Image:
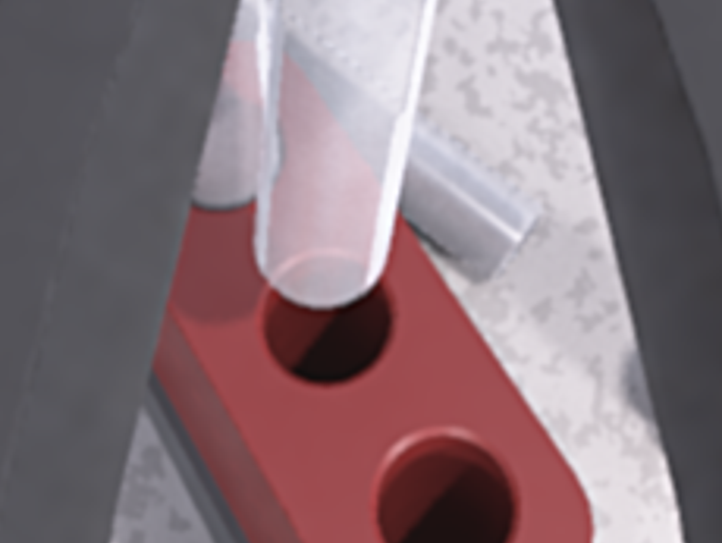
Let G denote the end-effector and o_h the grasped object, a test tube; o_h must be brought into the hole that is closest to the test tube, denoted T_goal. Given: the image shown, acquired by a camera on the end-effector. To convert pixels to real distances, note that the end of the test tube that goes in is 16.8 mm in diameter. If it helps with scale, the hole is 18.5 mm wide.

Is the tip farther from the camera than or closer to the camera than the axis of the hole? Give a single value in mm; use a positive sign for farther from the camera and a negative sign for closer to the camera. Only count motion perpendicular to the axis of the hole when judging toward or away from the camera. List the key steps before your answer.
Tip at (320, 243), hole at (326, 316)
Gap along the axis ≈ 35.2 mm
Pushed straight in, it lands at (327, 351)
Its miss has a component of 35.8 px closer to the camera
Scale that way ≈ 7.09 px/mm
Offset = 35.8 / 7.09 = 5.0 mm
So: -5.0

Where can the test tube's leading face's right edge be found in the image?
(379, 240)

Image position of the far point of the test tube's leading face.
(317, 187)

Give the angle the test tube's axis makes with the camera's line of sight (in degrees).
24

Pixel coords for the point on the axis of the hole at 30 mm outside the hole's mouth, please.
(320, 223)

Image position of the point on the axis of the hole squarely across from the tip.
(319, 205)

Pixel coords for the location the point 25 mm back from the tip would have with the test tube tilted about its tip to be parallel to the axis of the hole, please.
(314, 152)
